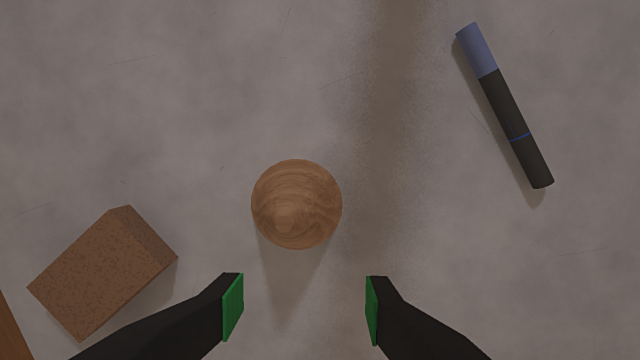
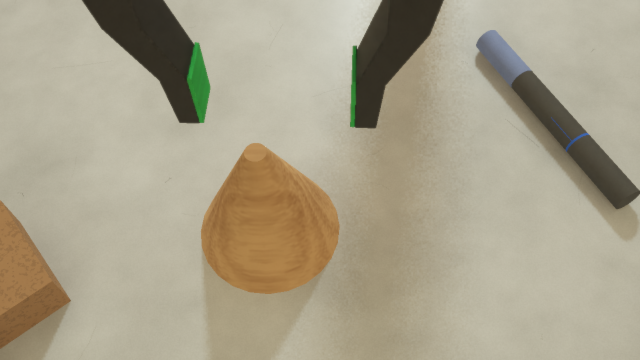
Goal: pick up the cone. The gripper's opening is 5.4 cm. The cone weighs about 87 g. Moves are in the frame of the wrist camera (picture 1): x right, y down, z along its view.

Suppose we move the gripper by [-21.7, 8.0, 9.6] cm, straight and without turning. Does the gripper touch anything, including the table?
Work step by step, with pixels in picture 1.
Path of the gripper's tip: [304, 293] to [20, 355]
Height above the table: 13.4 cm to 5.0 cm
Nothing is in the way.
Answer: No.

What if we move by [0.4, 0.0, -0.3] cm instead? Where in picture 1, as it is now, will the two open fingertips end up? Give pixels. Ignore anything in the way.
[251, 293] and [375, 296]

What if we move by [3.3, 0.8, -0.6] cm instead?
[317, 315] and [445, 318]

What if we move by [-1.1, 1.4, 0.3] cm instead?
[221, 319] and [340, 322]

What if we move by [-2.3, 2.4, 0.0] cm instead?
[192, 345] and [313, 348]

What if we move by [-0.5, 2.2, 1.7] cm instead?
[242, 324] and [350, 327]

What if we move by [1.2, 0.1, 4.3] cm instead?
[281, 268] and [375, 270]

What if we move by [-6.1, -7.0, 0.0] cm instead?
[106, 135] and [226, 137]
